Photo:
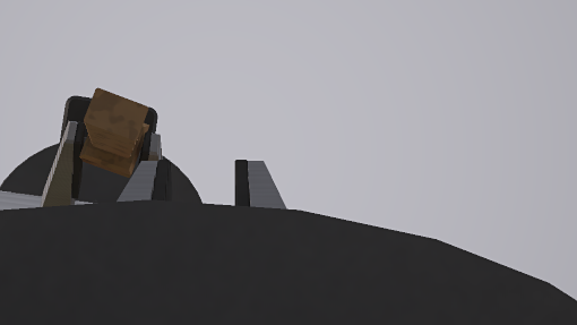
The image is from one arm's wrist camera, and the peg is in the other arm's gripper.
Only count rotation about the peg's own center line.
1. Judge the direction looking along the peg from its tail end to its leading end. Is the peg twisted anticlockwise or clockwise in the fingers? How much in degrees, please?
12.1° anticlockwise
